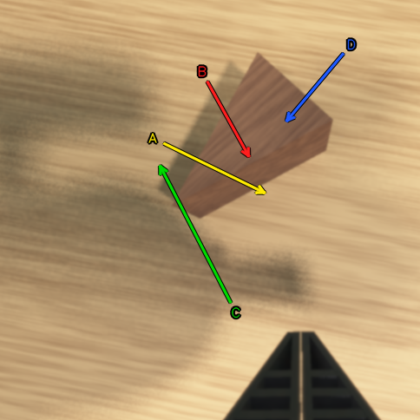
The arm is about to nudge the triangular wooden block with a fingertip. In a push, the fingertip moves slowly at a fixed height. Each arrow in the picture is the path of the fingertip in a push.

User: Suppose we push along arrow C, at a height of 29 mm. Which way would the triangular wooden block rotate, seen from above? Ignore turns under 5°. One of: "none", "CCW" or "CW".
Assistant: CW
